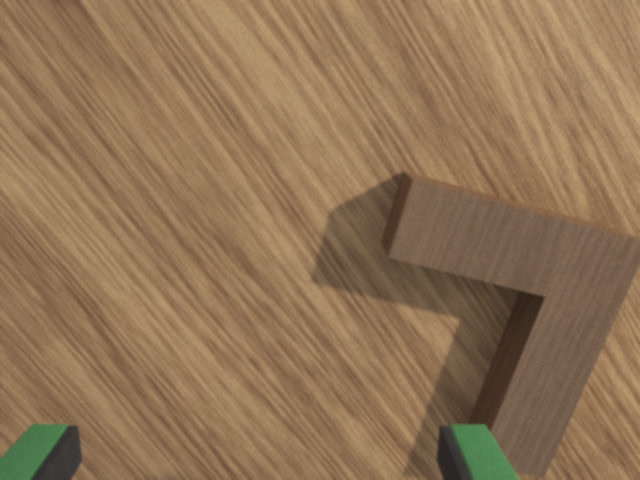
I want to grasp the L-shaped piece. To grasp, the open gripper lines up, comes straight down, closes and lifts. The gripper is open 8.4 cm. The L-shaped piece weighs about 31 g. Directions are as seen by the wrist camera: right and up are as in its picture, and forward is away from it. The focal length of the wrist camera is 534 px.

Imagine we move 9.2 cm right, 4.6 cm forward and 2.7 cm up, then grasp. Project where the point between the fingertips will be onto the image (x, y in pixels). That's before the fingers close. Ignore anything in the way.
(563, 303)

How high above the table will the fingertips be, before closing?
0.5 cm

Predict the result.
It's held firmly, and lifts cleanly.
